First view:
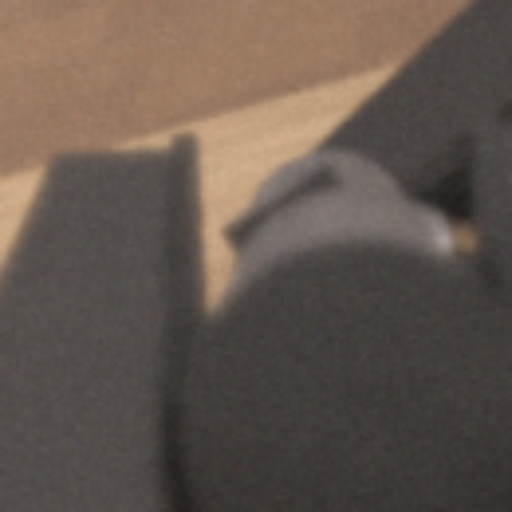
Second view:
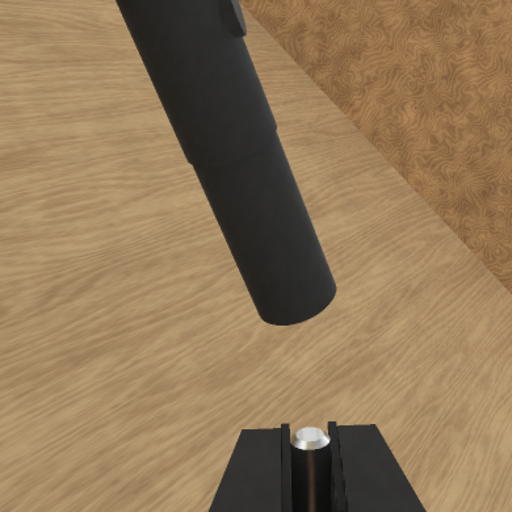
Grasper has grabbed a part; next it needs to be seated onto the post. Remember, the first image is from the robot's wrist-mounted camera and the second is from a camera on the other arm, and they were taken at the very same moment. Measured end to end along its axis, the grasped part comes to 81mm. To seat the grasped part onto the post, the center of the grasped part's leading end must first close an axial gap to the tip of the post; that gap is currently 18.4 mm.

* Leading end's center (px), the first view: (327, 234)
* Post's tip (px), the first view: (408, 241)
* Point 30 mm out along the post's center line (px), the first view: (268, 196)
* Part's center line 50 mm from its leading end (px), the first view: (344, 326)
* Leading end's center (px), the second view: (298, 301)
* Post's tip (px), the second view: (309, 434)
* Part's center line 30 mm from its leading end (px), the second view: (206, 80)
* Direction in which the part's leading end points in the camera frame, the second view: [0.29, 0.76, 0.57]
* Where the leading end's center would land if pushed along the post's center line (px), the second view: (302, 432)
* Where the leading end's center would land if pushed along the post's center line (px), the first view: (409, 259)

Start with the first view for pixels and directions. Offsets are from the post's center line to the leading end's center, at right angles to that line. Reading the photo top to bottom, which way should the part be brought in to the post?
Toward the top

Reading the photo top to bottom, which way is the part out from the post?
Toward the bottom

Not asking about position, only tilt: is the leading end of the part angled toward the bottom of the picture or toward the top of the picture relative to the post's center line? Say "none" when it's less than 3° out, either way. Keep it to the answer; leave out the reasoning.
Up

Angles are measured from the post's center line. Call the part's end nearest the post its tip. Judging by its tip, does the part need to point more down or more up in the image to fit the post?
down

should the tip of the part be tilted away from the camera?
no

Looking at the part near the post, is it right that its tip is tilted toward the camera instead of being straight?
No

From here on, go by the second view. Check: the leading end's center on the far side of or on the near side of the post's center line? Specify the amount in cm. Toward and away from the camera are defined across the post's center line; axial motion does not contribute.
Far side, 0.1 cm
